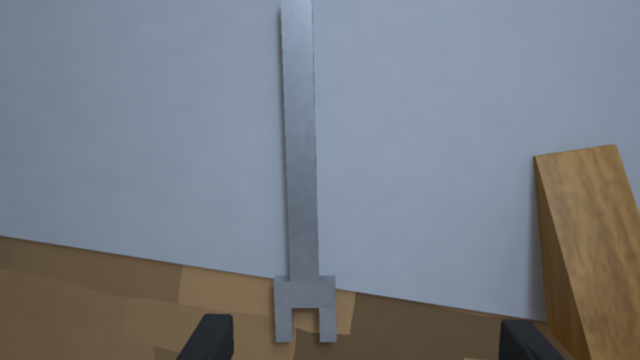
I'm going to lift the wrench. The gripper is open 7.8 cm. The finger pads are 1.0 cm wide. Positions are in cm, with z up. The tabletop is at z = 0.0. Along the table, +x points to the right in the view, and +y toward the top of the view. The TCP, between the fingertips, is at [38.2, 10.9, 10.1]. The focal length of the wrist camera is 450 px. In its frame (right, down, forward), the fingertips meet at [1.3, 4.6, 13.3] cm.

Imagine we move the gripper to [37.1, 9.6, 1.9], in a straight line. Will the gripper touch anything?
No.

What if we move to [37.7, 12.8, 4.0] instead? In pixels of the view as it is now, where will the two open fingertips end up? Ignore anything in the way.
[254, 222] and [438, 225]

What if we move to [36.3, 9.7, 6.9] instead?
[204, 320] and [413, 325]

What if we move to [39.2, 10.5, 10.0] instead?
[270, 345] and [532, 351]
